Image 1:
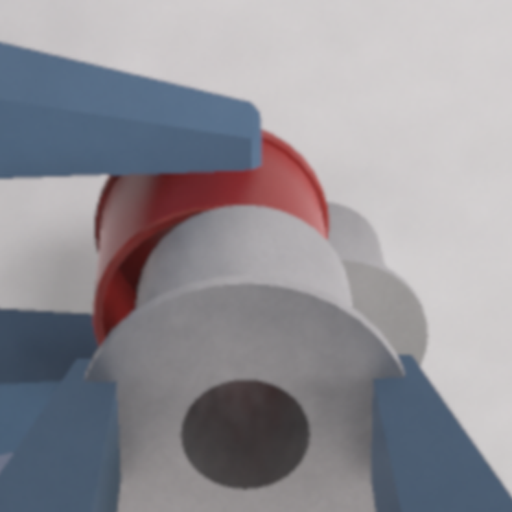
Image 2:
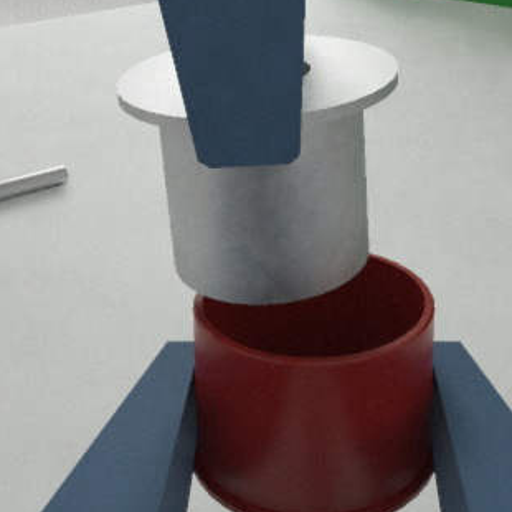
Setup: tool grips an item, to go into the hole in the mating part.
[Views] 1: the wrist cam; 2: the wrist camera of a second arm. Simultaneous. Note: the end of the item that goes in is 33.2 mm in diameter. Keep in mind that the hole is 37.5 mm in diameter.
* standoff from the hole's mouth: 6.3 mm
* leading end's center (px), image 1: (244, 301)
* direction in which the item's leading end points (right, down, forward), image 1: [-0.01, -0.28, 0.96]
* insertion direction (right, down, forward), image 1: [-0.06, -0.33, 0.94]

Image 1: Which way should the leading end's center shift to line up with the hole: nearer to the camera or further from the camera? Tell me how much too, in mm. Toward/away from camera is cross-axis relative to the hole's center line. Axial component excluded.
further, 6.8 mm

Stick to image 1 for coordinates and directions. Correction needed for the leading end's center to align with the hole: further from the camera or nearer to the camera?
further

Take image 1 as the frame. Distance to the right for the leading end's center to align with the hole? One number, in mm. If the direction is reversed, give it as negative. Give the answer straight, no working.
-4.5
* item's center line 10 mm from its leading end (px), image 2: (268, 199)
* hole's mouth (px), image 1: (217, 316)
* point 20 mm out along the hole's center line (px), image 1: (221, 397)
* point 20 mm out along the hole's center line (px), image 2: (313, 185)
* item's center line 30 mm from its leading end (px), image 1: (245, 423)
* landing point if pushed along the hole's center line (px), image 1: (242, 278)
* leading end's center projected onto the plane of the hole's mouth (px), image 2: (272, 285)
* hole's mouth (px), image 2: (313, 296)

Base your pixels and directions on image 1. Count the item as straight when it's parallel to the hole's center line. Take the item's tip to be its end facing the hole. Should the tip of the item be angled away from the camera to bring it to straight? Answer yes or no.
no
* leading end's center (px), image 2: (272, 252)

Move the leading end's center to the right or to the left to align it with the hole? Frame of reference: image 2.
right
